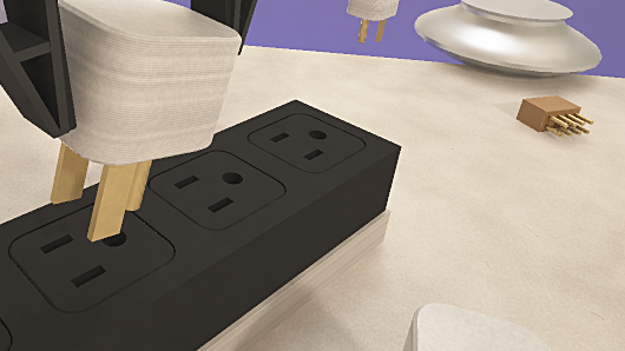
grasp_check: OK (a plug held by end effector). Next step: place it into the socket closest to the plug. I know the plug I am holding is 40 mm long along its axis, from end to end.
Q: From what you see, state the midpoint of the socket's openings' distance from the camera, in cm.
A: 12.9 cm

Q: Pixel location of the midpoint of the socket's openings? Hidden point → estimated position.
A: (92, 249)

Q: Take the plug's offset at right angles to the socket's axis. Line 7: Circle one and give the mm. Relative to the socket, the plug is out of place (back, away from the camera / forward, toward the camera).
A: Forward, toward the camera, 8.1 mm

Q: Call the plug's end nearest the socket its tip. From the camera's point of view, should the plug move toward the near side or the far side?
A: Toward the far side.

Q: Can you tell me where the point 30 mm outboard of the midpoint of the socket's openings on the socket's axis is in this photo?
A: (89, 131)

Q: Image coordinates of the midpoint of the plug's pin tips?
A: (105, 212)

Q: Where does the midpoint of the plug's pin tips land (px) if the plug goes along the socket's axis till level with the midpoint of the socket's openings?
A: (106, 274)

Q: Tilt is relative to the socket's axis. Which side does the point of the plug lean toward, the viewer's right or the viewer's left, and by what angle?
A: The viewer's left, 12°

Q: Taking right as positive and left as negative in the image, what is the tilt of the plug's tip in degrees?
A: -12°

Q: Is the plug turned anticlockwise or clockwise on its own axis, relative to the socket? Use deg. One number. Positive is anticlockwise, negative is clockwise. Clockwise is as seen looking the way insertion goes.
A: +1

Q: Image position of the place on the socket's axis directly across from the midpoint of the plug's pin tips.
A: (90, 188)

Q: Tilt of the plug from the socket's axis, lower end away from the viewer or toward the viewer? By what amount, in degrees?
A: 4 degrees toward

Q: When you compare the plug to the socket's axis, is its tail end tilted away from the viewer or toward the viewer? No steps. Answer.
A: away

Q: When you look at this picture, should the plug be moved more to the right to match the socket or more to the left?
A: left

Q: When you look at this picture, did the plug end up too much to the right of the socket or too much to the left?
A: right

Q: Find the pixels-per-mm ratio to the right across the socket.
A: 4.6
